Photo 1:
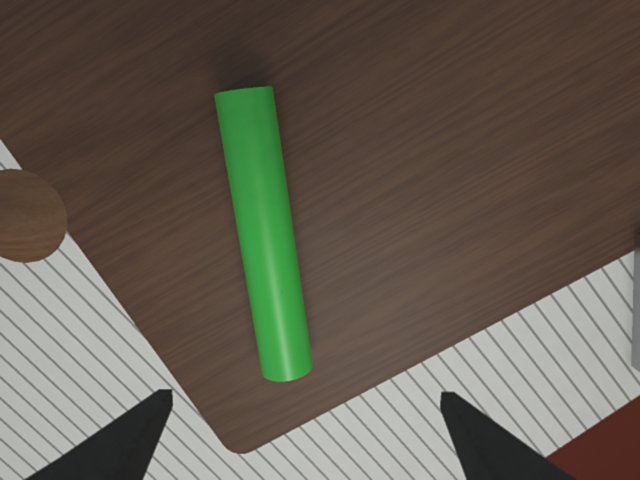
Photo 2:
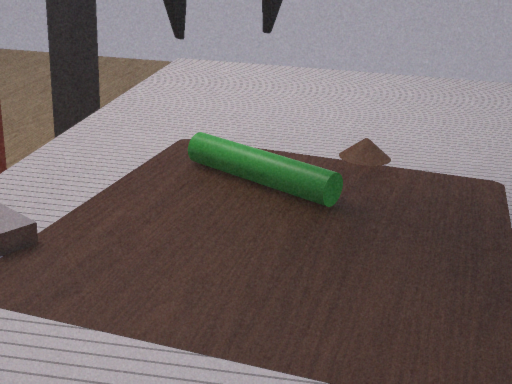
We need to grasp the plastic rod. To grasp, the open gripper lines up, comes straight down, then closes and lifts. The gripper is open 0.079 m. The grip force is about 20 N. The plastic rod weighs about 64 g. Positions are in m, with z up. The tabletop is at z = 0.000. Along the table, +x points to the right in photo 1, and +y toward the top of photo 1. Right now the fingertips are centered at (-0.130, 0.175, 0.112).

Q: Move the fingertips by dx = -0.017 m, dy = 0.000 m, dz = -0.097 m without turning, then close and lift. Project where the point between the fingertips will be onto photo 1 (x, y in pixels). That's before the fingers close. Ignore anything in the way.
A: (273, 288)

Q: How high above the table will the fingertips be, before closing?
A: 0.014 m

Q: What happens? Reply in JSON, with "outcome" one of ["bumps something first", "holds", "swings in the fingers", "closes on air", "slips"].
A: {"outcome": "holds"}

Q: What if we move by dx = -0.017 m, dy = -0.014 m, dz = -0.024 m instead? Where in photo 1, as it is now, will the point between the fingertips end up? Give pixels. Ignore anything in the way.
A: (257, 397)

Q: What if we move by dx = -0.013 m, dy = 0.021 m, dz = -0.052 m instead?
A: (273, 275)

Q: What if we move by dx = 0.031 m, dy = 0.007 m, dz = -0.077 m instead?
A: (378, 288)

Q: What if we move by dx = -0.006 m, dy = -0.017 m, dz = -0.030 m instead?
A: (291, 393)

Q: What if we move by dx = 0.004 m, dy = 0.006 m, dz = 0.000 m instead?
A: (321, 379)

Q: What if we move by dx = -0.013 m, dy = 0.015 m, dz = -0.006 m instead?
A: (262, 343)

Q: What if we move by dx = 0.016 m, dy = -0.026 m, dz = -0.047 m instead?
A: (349, 391)

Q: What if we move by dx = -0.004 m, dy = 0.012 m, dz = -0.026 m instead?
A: (295, 324)
